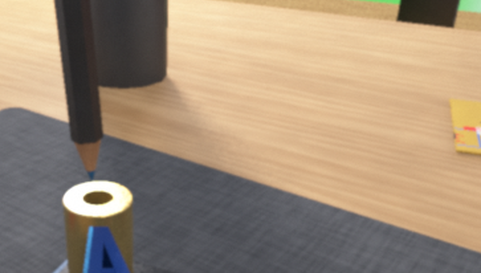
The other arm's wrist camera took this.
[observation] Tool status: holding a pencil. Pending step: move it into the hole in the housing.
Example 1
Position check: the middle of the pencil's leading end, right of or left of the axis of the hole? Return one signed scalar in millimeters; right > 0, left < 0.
-1.5
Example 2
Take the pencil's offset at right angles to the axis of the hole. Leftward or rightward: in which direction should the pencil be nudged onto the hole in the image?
Rightward
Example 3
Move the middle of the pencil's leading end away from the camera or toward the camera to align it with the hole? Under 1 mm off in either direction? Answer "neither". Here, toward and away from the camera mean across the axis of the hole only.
Away
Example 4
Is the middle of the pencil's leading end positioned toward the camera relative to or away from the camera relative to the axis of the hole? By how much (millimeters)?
Toward, 4.6 mm
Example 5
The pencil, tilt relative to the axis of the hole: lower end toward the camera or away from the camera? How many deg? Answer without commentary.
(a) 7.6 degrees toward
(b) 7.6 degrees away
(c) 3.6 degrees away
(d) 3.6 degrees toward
d
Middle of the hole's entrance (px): (97, 197)
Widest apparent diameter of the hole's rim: 32 px
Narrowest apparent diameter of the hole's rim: 16 px
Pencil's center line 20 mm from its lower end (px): (84, 113)
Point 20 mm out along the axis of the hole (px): (95, 136)
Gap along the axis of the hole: 8.7 mm
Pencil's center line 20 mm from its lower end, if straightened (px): (88, 114)
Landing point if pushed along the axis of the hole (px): (93, 205)
